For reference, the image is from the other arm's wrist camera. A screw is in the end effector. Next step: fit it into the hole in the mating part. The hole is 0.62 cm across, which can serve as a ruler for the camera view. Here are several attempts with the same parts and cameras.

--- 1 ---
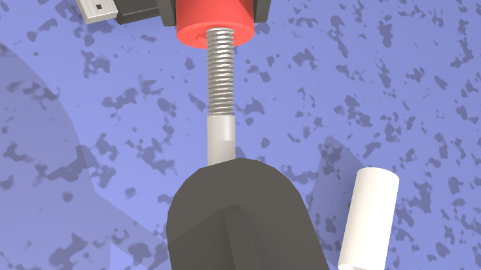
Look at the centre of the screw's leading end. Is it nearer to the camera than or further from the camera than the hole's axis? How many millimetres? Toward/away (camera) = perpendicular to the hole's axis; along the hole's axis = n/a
Nearer, 5.0 mm

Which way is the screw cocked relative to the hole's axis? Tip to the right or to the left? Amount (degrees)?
Right, 2 deg

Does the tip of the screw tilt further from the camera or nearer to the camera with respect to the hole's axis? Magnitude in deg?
Nearer, 7 deg

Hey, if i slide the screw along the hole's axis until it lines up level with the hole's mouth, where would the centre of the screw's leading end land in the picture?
(219, 27)

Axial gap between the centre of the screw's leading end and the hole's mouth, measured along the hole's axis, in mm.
0.4 mm

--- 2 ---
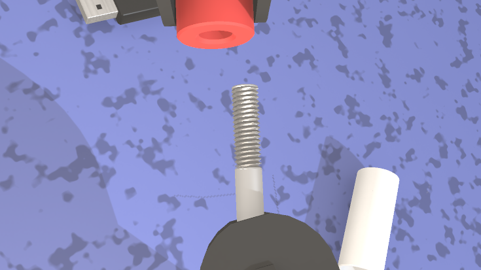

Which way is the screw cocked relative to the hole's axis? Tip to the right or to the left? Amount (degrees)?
0 deg

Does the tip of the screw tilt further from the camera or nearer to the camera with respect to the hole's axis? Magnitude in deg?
0 deg

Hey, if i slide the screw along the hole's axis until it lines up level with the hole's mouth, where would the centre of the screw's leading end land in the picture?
(242, 36)

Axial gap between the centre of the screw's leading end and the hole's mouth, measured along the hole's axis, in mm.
9.4 mm

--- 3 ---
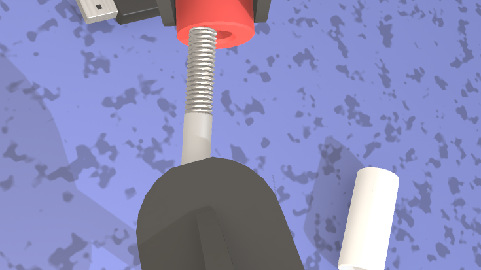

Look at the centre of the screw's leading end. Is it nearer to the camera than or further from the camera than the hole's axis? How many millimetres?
Nearer, 4.7 mm

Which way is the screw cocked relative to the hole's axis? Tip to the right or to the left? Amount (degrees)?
Right, 5 deg

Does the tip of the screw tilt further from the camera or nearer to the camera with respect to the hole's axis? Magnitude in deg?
0 deg

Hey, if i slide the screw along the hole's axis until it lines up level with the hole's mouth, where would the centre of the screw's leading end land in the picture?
(202, 29)

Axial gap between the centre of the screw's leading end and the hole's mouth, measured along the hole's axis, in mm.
0.3 mm

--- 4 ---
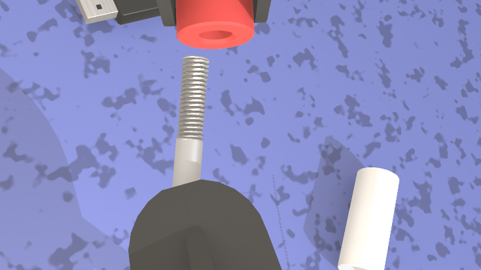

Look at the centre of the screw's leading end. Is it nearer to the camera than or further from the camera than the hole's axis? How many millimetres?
Nearer, 0.4 mm

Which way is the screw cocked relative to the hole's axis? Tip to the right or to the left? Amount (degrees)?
Right, 6 deg

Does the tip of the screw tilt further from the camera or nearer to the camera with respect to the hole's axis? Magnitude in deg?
Nearer, 2 deg

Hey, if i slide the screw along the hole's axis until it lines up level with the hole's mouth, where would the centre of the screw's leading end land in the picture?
(195, 37)

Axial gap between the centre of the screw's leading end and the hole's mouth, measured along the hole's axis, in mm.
4.0 mm
